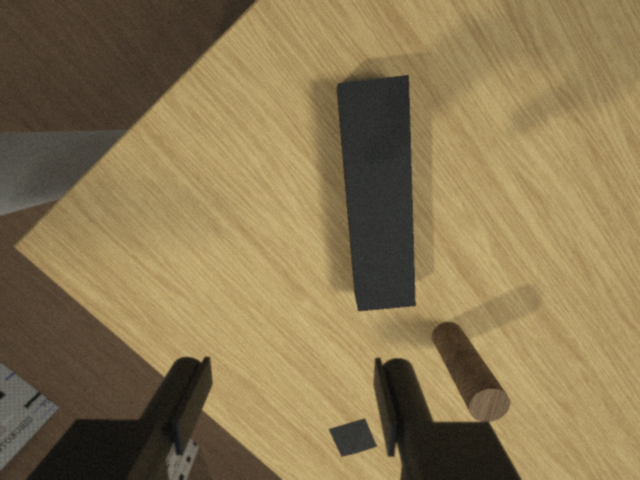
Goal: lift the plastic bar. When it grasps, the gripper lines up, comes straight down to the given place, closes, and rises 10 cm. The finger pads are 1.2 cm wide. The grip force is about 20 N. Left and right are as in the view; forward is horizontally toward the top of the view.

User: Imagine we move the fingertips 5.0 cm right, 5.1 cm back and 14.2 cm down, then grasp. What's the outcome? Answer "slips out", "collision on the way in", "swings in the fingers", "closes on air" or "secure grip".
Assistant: slips out
